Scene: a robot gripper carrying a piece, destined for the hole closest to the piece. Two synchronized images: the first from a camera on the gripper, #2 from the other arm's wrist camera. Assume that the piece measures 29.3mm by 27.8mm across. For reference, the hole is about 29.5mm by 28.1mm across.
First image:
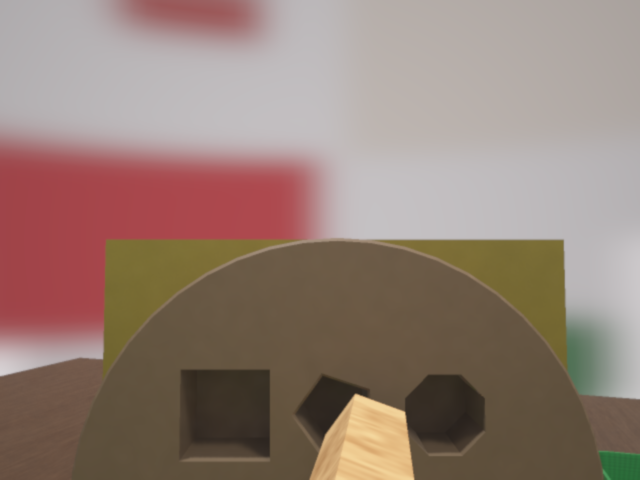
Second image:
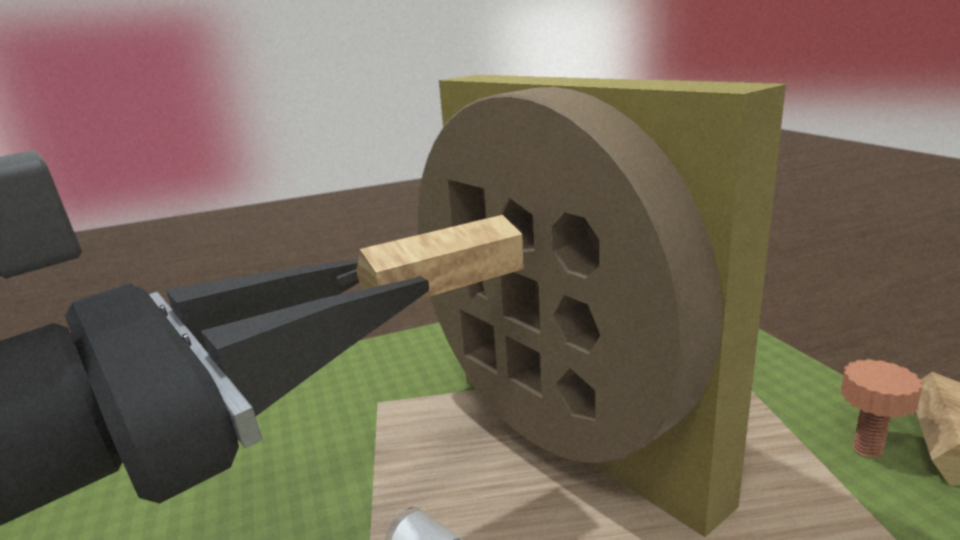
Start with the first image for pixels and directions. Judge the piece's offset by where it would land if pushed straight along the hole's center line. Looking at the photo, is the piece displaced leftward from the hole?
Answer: No
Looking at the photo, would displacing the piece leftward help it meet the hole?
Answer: Yes
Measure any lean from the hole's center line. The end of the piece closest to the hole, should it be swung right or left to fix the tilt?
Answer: It should be swung left.
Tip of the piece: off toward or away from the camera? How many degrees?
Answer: Away, 2°
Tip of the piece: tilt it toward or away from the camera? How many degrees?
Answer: Toward, 2°
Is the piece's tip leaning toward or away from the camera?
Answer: It's leaning away from the camera.
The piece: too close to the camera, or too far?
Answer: Too far
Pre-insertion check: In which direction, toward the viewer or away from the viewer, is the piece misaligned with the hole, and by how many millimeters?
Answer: Away from the viewer, 5 mm
